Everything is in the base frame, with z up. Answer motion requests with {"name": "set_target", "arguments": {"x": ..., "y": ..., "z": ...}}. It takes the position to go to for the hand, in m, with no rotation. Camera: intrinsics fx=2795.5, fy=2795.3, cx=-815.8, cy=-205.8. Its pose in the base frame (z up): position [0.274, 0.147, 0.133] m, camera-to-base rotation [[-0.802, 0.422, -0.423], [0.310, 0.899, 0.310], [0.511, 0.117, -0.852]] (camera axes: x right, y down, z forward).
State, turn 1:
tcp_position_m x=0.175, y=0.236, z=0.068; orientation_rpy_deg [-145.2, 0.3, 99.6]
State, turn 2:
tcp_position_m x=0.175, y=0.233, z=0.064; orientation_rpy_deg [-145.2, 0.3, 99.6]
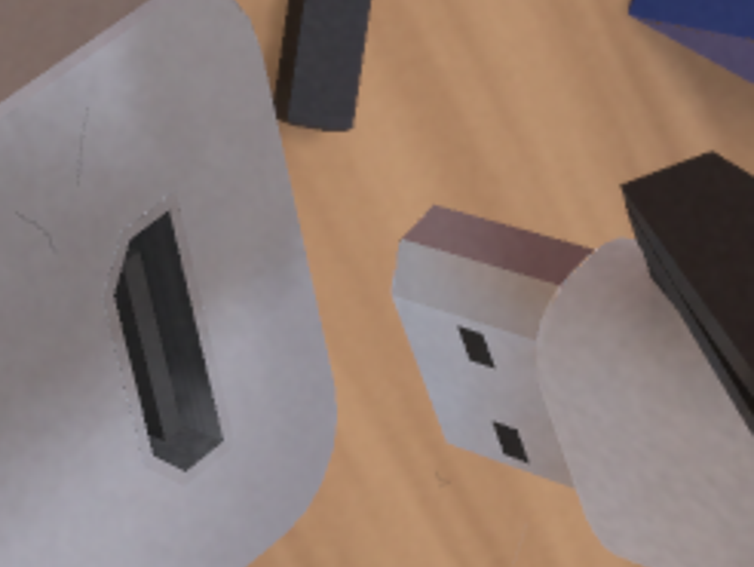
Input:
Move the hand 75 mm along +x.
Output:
{"name": "set_target", "arguments": {"x": 0.250, "y": 0.233, "z": 0.064}}
